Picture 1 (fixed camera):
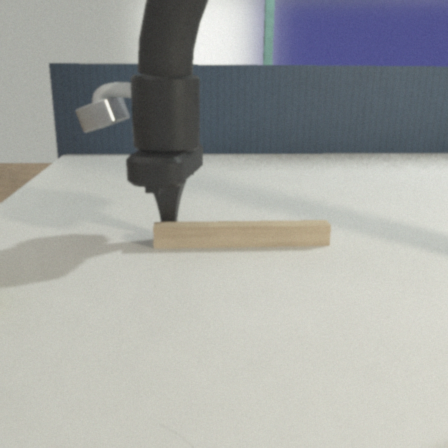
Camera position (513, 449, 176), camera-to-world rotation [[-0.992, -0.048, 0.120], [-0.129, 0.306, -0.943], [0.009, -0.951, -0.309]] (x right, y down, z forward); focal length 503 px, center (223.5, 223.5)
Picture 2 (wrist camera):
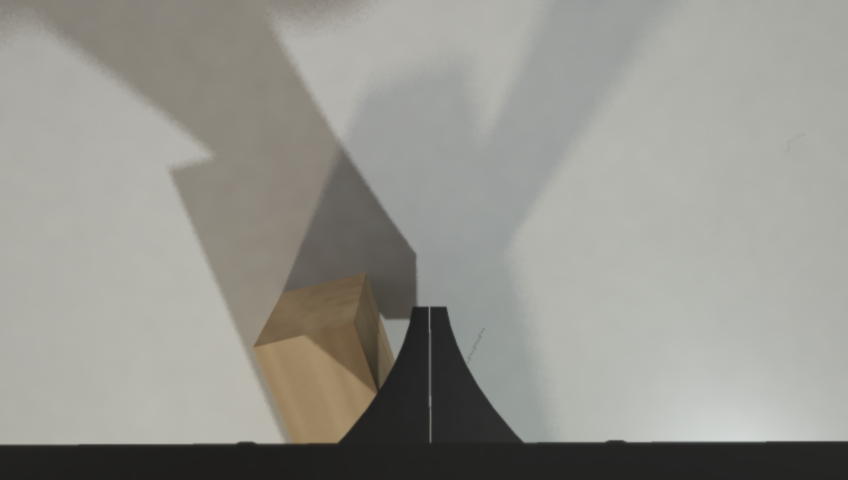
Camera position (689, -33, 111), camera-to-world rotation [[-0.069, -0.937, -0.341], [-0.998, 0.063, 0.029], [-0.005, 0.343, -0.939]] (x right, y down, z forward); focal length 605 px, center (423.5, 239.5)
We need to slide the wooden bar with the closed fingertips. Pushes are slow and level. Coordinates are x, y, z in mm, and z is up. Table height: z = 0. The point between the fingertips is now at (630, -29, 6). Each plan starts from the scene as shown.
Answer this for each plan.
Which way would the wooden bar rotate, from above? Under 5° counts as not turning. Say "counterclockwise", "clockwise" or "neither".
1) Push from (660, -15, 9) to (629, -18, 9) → neither
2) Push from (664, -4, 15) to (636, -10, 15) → neither
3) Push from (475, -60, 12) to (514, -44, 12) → neither
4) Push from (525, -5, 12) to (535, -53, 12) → counterclockwise
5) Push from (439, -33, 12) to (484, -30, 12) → neither
